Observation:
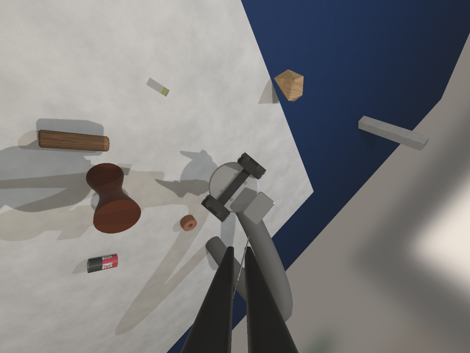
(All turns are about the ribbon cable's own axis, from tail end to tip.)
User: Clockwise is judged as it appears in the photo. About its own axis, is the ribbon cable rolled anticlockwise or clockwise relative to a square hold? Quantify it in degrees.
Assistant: 15° clockwise
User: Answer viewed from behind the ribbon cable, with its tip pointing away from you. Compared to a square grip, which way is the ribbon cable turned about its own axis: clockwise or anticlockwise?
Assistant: Clockwise
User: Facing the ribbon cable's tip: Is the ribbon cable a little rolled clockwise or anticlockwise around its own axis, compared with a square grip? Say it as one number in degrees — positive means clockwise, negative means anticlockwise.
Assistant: -15
